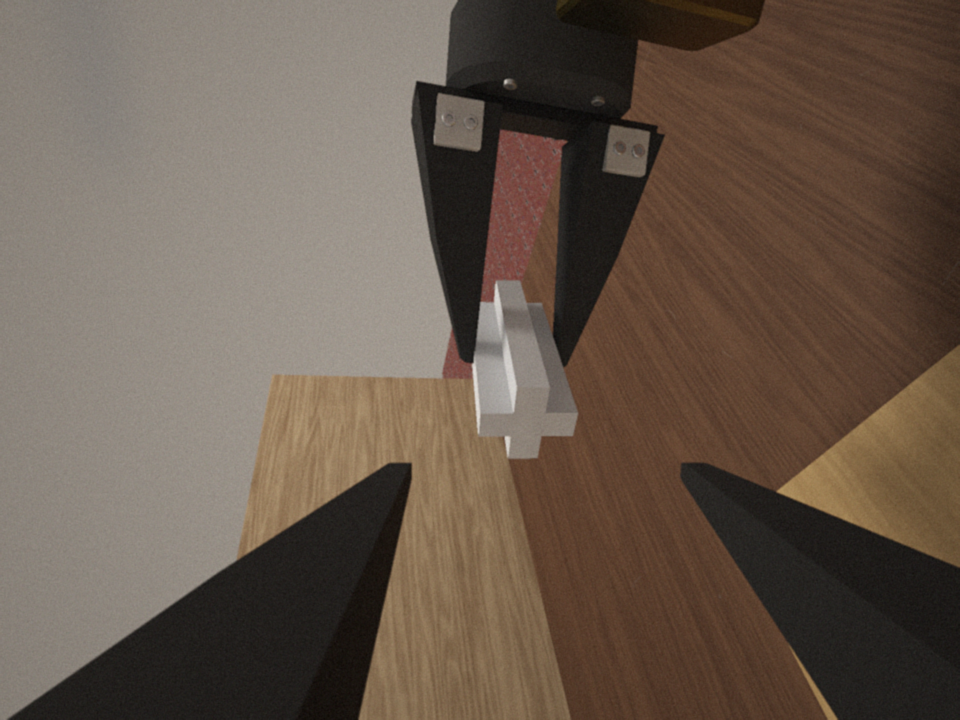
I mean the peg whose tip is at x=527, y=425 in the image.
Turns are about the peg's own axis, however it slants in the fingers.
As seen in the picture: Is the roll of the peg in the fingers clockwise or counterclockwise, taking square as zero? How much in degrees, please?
counterclockwise, 7°
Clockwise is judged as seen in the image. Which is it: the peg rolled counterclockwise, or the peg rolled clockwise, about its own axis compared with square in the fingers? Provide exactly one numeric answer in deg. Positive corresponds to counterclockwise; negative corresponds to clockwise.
7
